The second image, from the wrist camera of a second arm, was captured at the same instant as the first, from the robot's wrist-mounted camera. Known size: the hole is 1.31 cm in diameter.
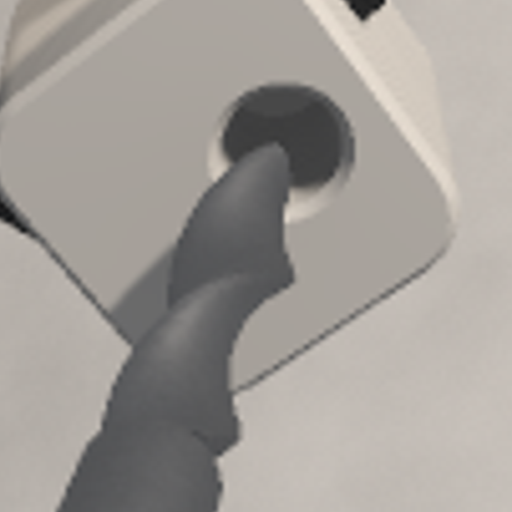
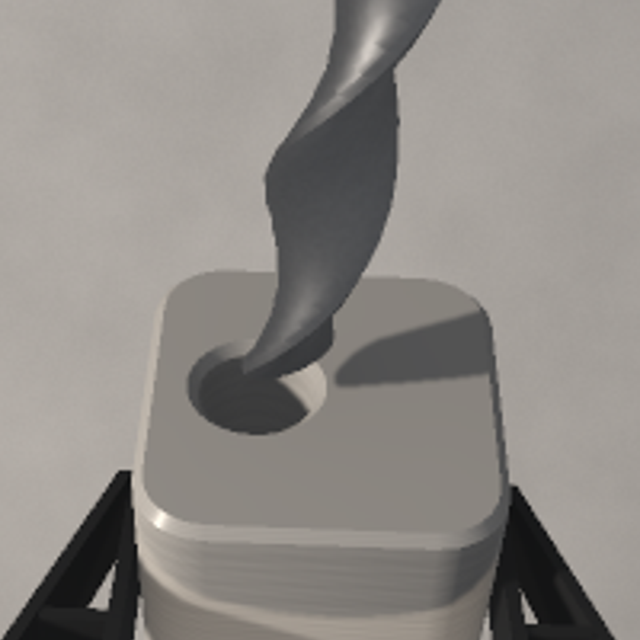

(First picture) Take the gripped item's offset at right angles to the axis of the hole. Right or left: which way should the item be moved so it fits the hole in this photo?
right

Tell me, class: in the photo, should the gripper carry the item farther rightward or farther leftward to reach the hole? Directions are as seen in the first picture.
It should carry it farther rightward.

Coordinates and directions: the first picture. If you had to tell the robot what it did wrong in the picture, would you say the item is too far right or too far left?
I'd say it's too far left.

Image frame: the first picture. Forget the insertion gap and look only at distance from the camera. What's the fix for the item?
Move it toward the camera.

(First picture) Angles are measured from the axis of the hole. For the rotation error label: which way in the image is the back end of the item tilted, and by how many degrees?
Left, 10°

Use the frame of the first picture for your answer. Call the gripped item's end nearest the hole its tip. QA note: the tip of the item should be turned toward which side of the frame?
Left
